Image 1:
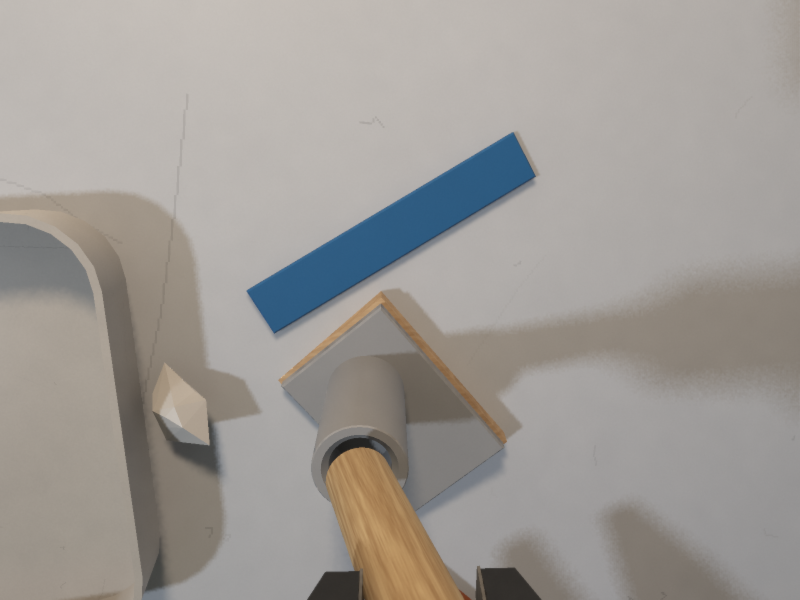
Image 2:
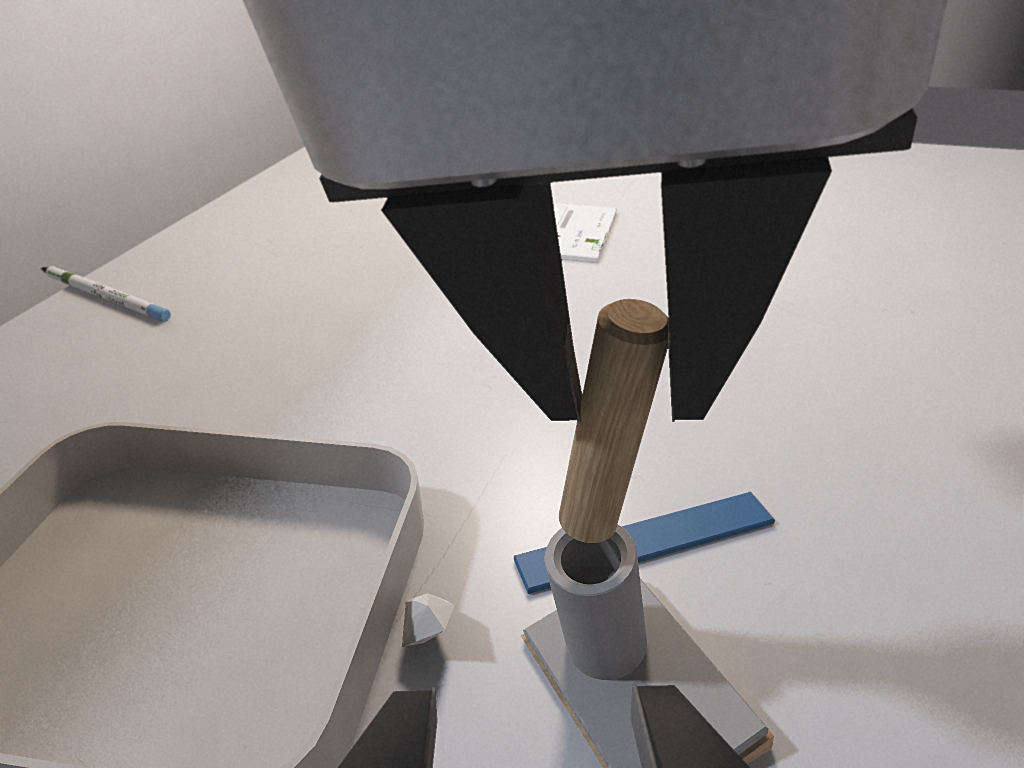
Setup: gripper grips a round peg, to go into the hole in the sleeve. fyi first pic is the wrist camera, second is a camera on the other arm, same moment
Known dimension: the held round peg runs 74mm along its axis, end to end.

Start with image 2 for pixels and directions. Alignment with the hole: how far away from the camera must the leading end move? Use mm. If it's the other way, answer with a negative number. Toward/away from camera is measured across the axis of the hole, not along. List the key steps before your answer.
Image 2: leading end at (586, 523), hole at (590, 554)
Image 1: leading end at (356, 474), hole at (359, 469)
Let g be the gap along the axis, d the offset away from image 2's camera, and s the offset to the right in image 2
s ≈ 0.7 mm
In image 2 it looks 9.0 mm out along the axis: 0.58 g + 0.81 d = 9.0
In image 1 it looks 1.3 mm out along the axis: 0.53 g - 0.8 d - 0.28 s = 1.3
Solving: g = 9.4 mm, d = 4.4 mm
=> -4.4
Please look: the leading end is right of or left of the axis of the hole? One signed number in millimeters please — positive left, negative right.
-0.7
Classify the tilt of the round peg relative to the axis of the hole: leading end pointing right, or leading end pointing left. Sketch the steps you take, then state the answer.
Leading end at (586, 523)
50 mm back along its center line: (617, 396)
If it were straight, that would be at (564, 399)
The difference has a component of 53.2 px right
At about 4.02 px/mm, that's 53.2 / 4.02 = 13.2 mm
Its tail end leans asin(13.2 / 50) = 15° that way, so its leading end points left
=> Left
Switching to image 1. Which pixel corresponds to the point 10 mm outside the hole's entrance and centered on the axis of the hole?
(358, 490)
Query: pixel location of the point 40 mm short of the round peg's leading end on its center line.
(397, 565)
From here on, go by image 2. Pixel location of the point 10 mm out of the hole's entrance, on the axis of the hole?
(586, 534)
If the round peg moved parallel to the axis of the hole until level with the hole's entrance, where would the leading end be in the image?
(590, 542)
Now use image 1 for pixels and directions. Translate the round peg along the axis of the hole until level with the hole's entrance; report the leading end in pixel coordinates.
(358, 456)
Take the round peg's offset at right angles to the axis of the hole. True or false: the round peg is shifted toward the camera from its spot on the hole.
True
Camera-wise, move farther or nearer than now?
Farther
